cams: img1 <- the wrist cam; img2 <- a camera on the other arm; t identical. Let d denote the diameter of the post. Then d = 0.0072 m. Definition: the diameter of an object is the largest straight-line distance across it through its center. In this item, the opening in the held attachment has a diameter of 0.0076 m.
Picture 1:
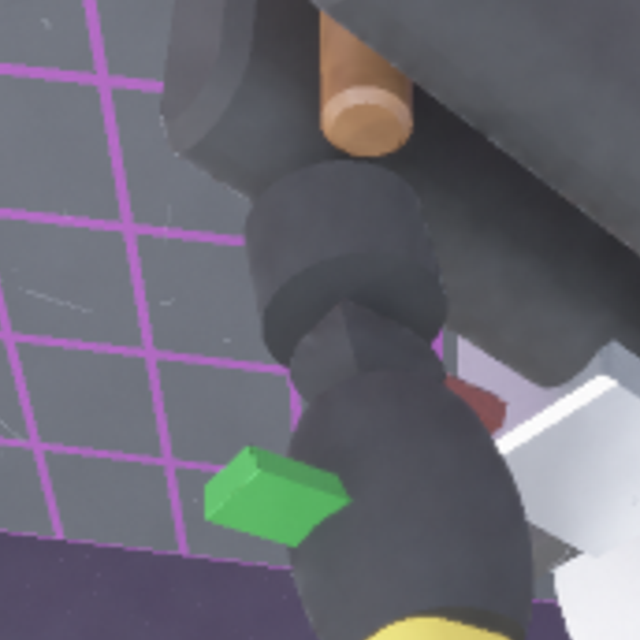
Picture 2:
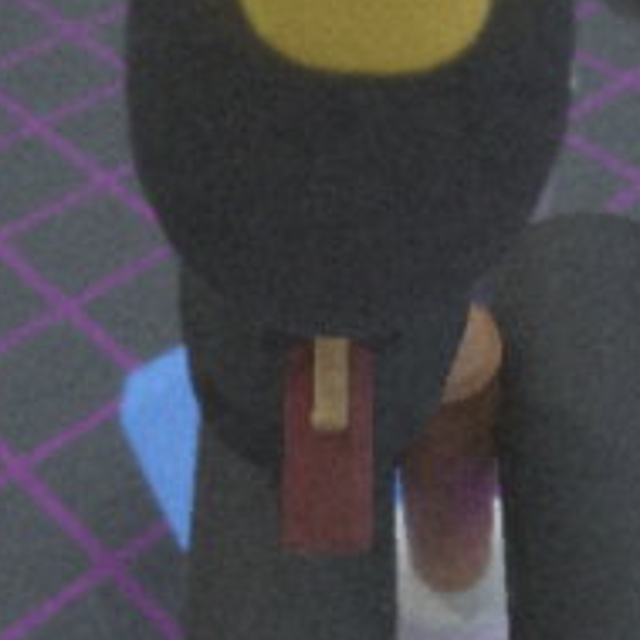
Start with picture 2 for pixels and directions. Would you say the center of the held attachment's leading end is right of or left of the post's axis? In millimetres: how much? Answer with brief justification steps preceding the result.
Leading end at (319,352), post at (441,341)
Gap along the axis ≈ 3.8 mm
Pushed straight on, it lands at (325,381)
Its miss has a component of 120.2 px left
Scale that way ≈ 16.72 px/mm
Offset = 120.2 / 16.72 = 7.2 mm
Answer: 7.2 mm left
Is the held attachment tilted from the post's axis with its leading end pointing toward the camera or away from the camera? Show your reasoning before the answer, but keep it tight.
Leading end at (319,352)
30 mm back along its center line: (347,81)
If it were straight, that would be at (248,8)
The difference has a component of 76.7 px toward the camera
At about 20.18 px/mm, that's 76.7 / 20.18 = 3.8 mm
Its back end leans asin(3.8 / 30) = 7° that way, so its leading end points away from the camera
Answer: Away
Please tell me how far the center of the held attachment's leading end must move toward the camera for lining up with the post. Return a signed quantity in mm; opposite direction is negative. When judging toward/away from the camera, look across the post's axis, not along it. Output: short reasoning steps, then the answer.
Picture 2: leading end at (319,352), post at (441,341)
Picture 1: leading end at (333,228), post at (367,130)
Let g be the gap along the axis, d the offset away from picture 2's camera, and s the offset to the right in picture 2
s ≈ -7.2 mm
In picture 2 it looks -0.3 mm out along the axis: 0.45 g + 0.89 d + 0.09 s = -0.3
In picture 1 it looks 7.6 mm out along the axis: 0.69 g - 0.42 d - 0.59 s = 7.6
Solving: g = 3.9 mm, d = -1.6 mm
Answer: -1.6
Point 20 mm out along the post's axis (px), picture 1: (371,330)
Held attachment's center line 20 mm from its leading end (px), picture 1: (380,422)
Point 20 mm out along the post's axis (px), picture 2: (434,153)
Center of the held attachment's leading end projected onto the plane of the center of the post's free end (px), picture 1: (333,193)
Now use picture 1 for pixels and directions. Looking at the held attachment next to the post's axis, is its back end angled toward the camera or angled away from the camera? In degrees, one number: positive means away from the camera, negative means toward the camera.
-1
